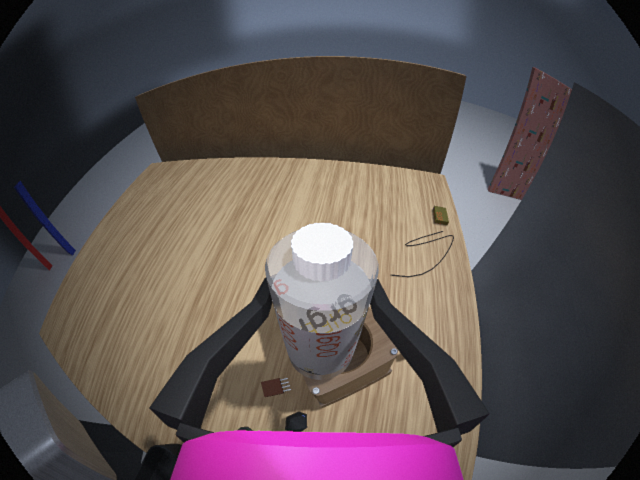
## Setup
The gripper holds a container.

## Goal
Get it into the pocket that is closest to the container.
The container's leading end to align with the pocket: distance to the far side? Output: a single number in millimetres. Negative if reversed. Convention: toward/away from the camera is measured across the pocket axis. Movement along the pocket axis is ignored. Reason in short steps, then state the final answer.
Leading end at (320, 350), pocket at (338, 341)
Gap along the axis ≈ 15.4 mm
Pushed straight in, it lands at (322, 355)
Its miss has a component of 10.1 px to the near side
Scale that way ≈ 0.91 px/mm
Offset = 10.1 / 0.91 = 11.1 mm
So: 11.1
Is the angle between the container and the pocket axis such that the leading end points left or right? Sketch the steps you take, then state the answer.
Leading end at (320, 350)
50 mm back along its center line: (320, 325)
If it were straight, that would be at (312, 326)
The difference has a component of 8.2 px right
At about 1.35 px/mm, that's 8.2 / 1.35 = 6.1 mm
Its tail end leans asin(6.1 / 50) = 7° that way, so its leading end points left
So: left
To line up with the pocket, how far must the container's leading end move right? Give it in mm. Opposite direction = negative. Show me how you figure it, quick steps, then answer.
Leading end at (320, 350), pocket at (338, 341)
Gap along the axis ≈ 15.4 mm
Pushed straight in, it lands at (322, 355)
Its miss has a component of 19.1 px left
Scale that way ≈ 1.02 px/mm
Offset = 19.1 / 1.02 = 18.7 mm
So: 18.7
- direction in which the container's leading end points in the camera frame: [0.00, 0.76, 0.65]
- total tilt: 7°
